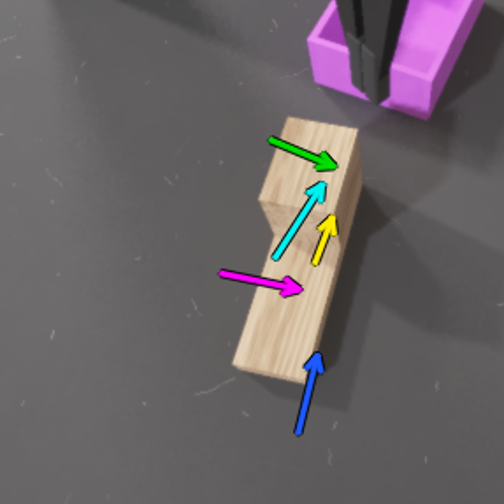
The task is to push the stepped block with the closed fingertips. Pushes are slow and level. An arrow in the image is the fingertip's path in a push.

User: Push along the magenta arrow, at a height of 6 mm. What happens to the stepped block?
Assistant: It slides, and turns counterclockwise by about 25° (seen from above).

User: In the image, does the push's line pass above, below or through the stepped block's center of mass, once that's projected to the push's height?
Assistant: Below it

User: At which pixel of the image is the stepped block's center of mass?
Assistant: (309, 222)

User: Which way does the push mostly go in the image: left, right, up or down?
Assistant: right
